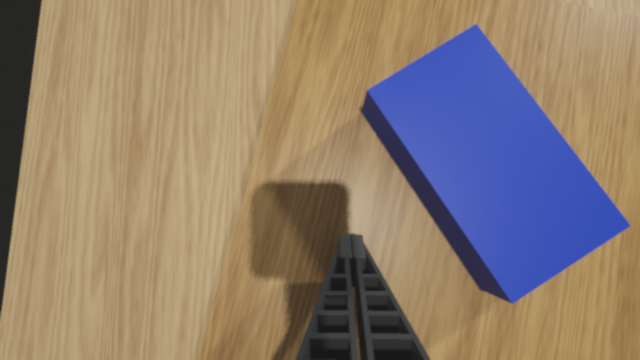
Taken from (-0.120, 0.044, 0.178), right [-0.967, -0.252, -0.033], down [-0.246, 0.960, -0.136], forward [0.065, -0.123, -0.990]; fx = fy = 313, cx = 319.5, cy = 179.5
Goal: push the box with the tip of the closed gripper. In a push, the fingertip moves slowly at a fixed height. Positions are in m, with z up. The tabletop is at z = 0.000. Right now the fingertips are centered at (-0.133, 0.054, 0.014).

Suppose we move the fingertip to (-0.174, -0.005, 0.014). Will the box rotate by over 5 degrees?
Yes
